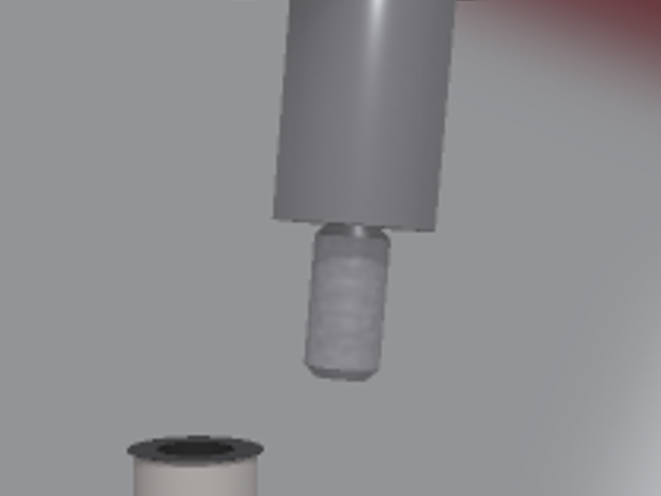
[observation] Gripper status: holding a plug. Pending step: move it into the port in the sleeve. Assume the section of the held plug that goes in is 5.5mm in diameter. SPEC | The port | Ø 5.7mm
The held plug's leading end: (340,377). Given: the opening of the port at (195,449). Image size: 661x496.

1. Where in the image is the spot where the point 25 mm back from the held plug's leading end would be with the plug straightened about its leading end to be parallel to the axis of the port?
(343,24)

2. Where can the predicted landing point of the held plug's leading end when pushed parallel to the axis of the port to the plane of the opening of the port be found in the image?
(340,449)

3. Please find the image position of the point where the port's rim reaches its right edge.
(234,449)

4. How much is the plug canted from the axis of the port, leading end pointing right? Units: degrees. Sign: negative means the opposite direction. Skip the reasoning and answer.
-4

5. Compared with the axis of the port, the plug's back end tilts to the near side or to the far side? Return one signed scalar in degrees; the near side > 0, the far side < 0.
-2

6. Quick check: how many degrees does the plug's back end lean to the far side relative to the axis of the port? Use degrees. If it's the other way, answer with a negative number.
+2

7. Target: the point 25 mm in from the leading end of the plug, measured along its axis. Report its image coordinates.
(370,27)

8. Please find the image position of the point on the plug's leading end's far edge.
(339,375)

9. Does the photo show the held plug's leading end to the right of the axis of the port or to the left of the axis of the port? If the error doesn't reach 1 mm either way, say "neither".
right

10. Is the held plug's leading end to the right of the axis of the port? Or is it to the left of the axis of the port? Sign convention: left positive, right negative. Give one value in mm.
-10.6

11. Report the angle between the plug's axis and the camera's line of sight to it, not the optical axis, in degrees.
84°

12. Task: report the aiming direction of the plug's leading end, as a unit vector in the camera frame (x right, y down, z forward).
[-0.08, 0.99, 0.09]
